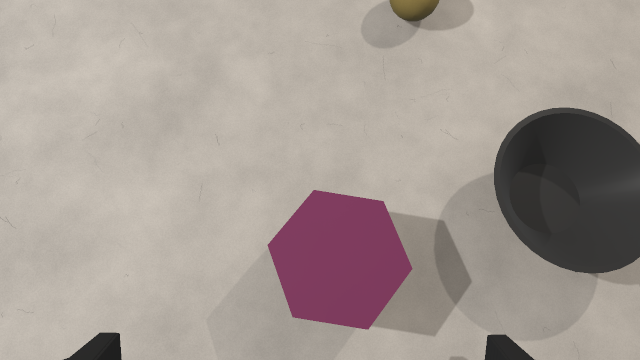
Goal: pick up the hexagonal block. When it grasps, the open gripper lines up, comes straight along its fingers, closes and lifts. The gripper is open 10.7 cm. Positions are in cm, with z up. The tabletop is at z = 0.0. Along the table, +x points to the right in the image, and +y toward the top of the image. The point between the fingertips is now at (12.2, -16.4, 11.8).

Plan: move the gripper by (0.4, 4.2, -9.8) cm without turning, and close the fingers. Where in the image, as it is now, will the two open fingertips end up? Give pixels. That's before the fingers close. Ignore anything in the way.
(218, 241) and (408, 243)

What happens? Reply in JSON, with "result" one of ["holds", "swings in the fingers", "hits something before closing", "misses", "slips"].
{"result": "holds"}
